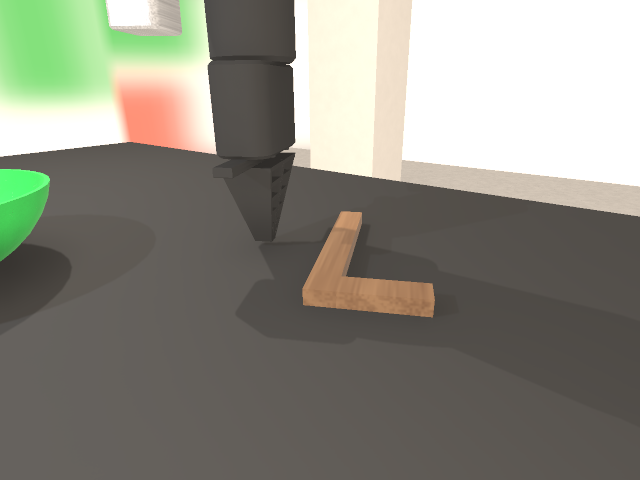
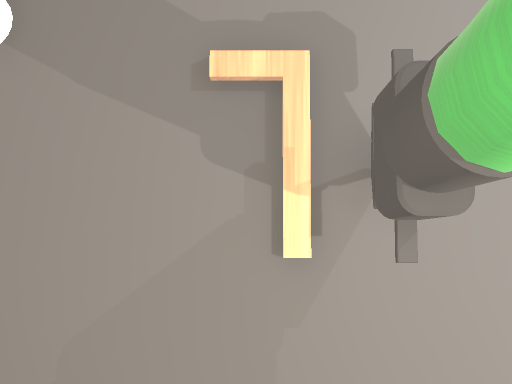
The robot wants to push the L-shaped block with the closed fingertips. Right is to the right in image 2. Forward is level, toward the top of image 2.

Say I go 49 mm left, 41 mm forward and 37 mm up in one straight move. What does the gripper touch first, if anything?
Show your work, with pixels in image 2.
Path of the gripper's tip: [380, 168] to [316, 98]
Height above the table: 4 mm to 41 mm
Nothing is in the way.
Answer: Nothing
